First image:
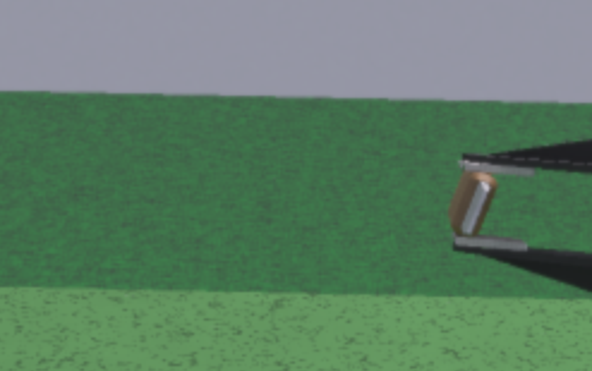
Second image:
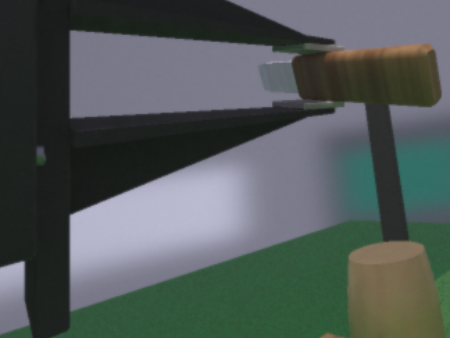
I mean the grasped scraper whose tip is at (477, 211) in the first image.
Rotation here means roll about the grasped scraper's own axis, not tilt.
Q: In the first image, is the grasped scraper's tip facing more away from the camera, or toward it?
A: Toward

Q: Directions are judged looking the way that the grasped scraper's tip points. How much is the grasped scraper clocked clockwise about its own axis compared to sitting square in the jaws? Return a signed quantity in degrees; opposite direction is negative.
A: -16

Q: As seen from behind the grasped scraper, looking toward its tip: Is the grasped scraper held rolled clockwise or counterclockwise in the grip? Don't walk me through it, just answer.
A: Counterclockwise
